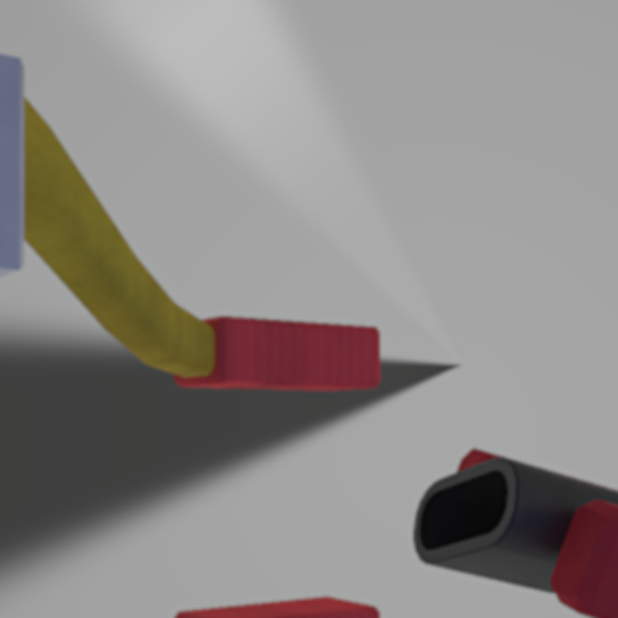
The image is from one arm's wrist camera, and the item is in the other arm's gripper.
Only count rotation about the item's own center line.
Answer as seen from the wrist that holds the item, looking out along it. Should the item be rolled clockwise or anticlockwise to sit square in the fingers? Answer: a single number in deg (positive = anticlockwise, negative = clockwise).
26.1
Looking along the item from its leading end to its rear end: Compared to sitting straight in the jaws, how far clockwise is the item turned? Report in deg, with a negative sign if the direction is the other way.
-26.1
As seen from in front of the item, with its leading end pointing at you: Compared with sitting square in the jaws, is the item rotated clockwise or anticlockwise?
anticlockwise
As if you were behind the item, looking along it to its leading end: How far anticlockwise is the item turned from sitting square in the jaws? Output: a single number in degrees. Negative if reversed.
-26.1
